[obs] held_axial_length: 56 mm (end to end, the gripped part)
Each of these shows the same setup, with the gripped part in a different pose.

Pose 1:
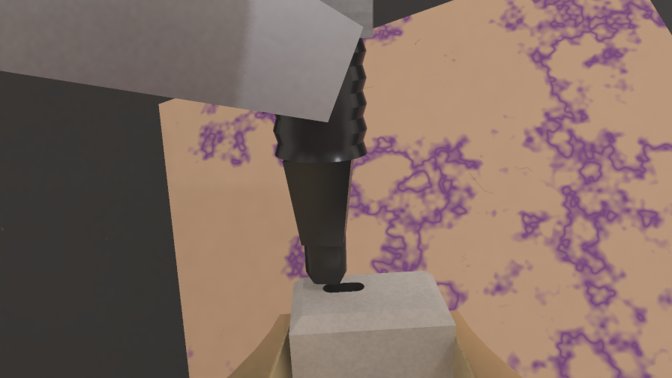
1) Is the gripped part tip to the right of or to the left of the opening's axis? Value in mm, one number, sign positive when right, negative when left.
-3.2

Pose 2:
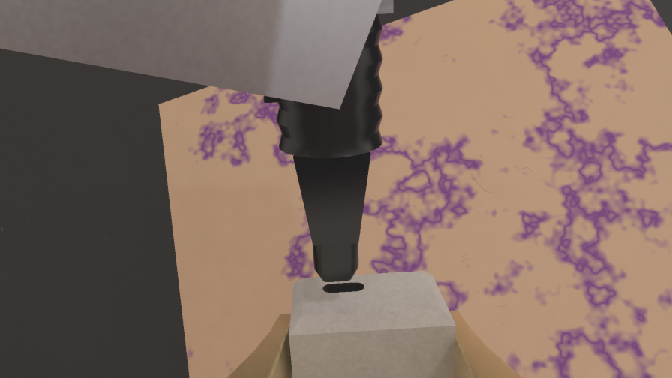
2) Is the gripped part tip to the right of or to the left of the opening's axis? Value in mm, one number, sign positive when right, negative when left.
-1.1

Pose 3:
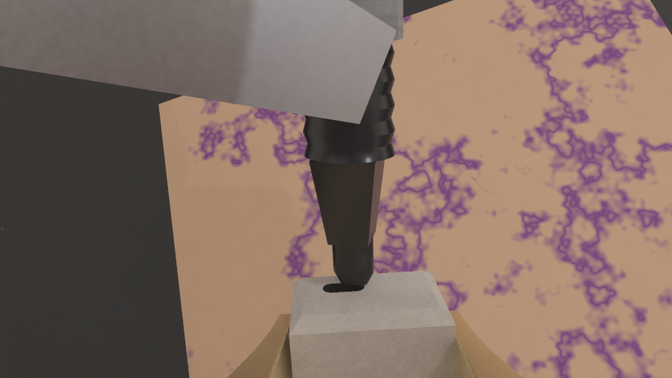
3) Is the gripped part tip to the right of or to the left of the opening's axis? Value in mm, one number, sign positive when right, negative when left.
2.0

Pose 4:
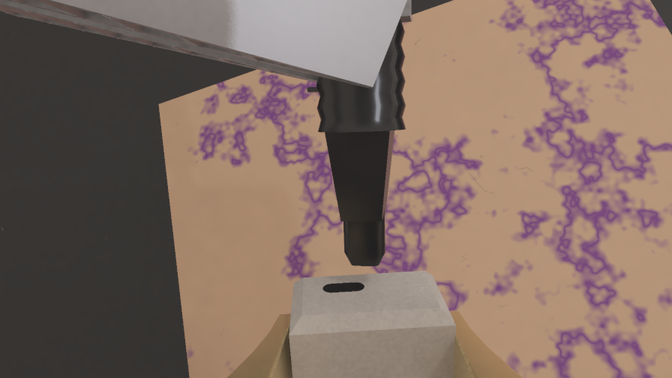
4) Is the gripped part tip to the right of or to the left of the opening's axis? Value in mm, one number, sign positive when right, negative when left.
4.2

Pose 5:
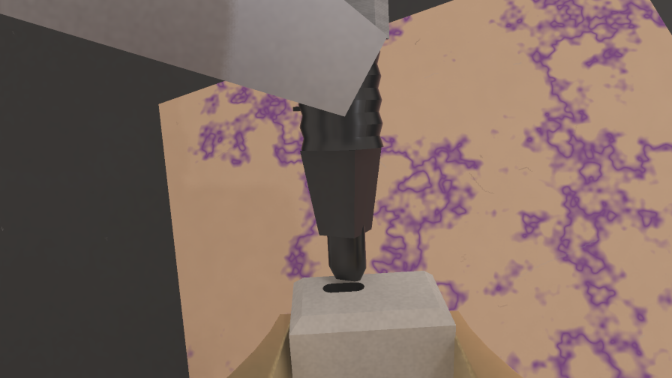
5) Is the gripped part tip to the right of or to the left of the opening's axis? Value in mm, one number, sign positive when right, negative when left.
0.9

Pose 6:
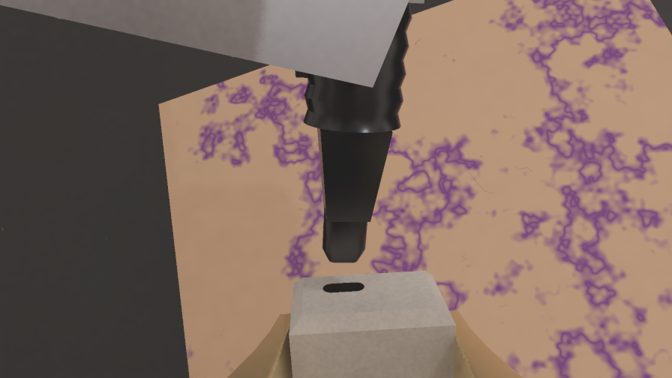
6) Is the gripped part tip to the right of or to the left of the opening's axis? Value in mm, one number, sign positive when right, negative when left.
0.1

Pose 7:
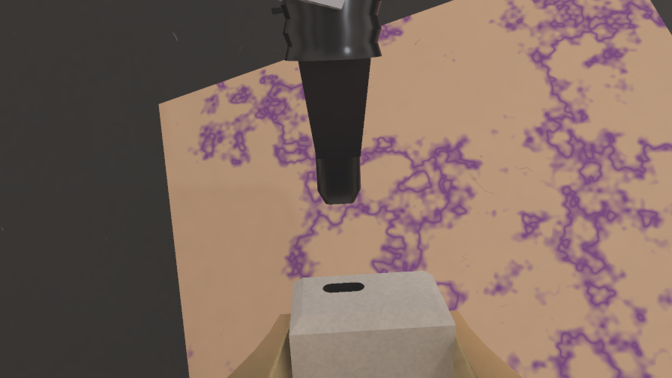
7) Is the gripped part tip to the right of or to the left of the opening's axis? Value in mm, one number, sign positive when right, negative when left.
0.0

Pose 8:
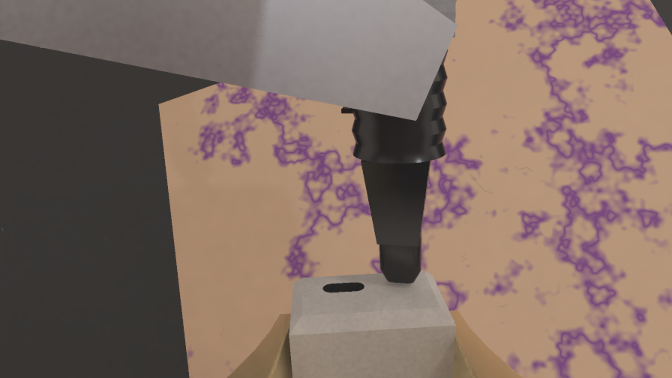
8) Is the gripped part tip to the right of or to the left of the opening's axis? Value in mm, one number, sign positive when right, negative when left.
10.9
